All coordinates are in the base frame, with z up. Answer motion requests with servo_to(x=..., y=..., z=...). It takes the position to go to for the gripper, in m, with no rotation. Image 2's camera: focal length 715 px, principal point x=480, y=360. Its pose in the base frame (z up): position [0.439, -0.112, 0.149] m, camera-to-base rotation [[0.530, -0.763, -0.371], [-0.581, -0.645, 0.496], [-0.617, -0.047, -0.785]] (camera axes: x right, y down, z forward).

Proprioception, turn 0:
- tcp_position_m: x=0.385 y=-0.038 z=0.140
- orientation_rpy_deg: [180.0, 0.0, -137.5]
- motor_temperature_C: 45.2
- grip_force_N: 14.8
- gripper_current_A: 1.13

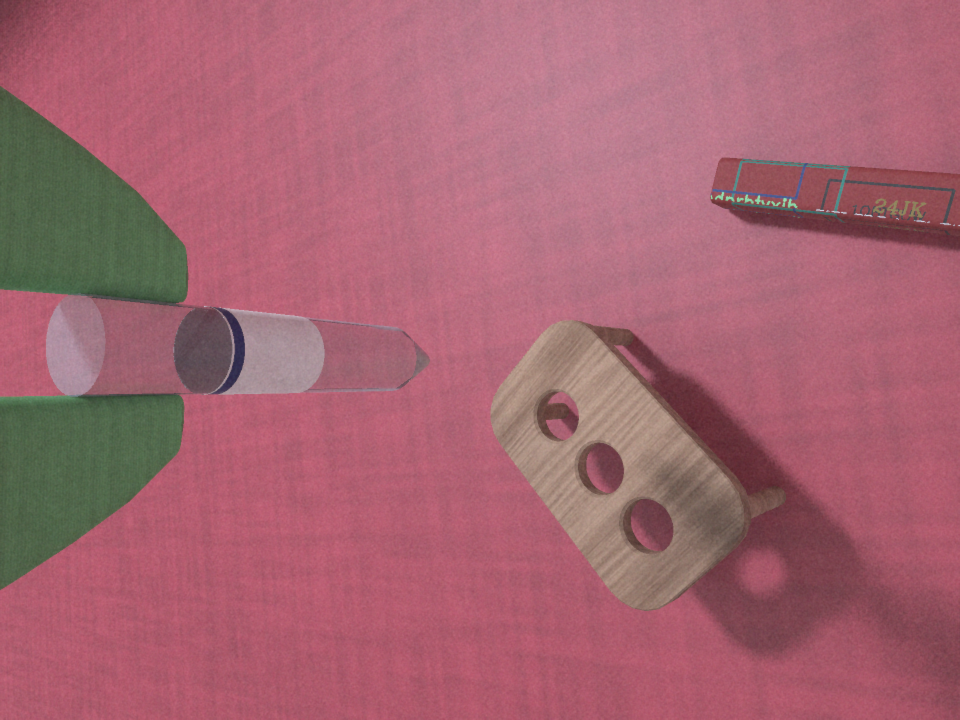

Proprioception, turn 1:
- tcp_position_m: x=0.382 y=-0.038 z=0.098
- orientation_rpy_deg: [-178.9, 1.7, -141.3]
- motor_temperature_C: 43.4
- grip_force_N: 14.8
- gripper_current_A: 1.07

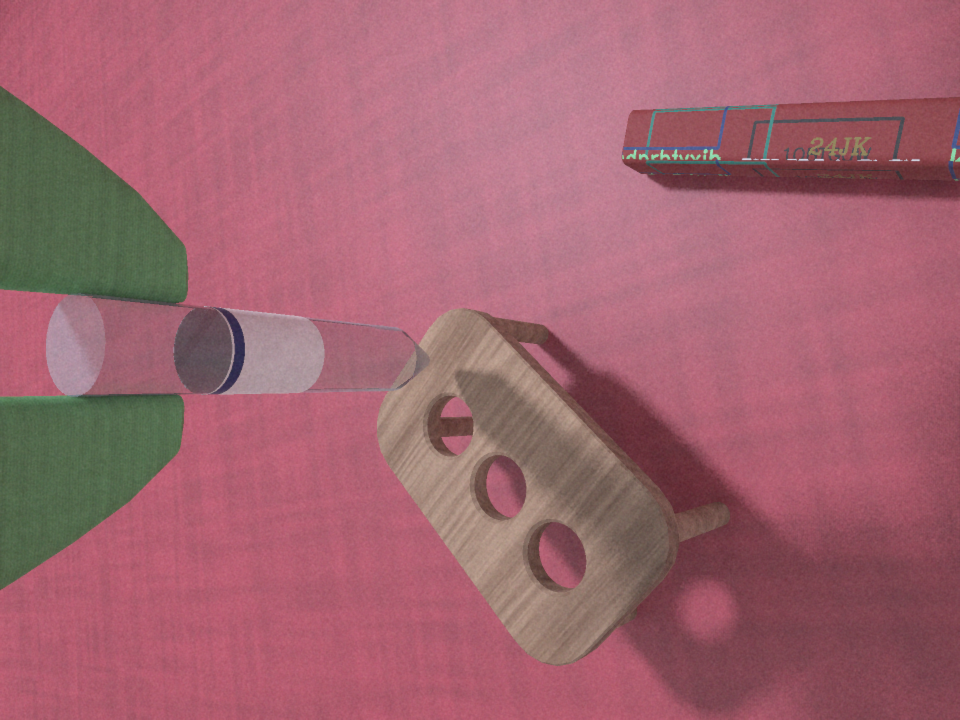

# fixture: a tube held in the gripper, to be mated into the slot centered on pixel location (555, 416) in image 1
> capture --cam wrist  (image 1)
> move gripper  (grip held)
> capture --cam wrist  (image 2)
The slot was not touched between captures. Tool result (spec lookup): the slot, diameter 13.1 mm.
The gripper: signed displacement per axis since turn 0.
x=-0.003 y=0.000 z=-0.042
